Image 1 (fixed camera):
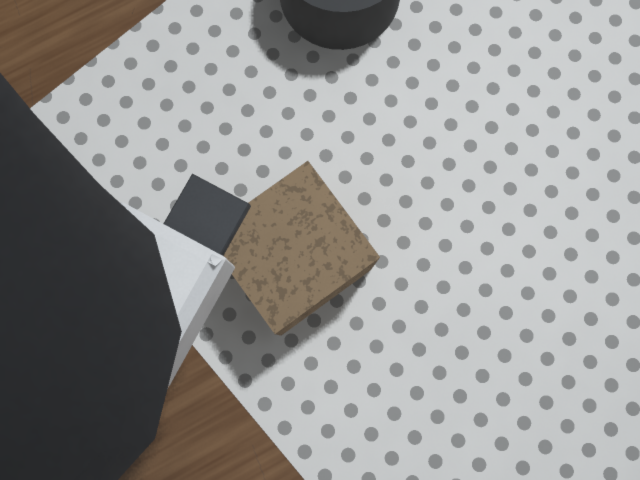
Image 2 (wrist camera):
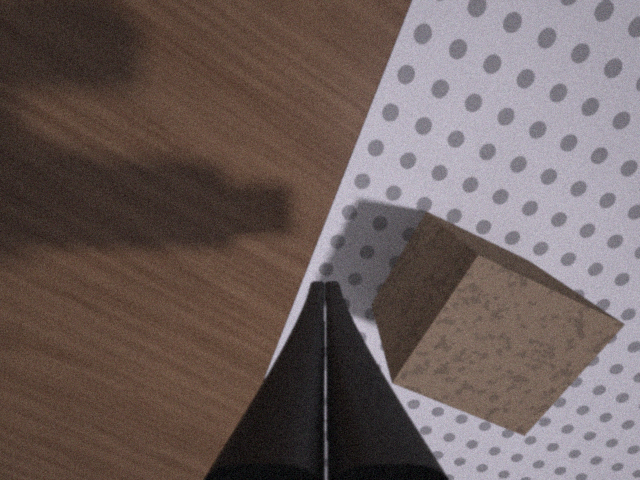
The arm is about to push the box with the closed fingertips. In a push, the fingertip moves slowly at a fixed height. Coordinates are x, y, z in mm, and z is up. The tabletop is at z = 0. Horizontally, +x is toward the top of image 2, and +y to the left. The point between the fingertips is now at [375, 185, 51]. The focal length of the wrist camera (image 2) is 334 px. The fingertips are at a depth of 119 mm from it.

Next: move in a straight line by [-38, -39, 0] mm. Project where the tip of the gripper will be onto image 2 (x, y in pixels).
[423, 372]

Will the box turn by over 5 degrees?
Yes

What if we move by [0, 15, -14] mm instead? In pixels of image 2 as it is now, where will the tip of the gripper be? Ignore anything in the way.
[287, 269]

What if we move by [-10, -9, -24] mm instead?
[345, 281]

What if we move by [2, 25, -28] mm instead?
[266, 250]

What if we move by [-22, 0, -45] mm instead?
[324, 284]
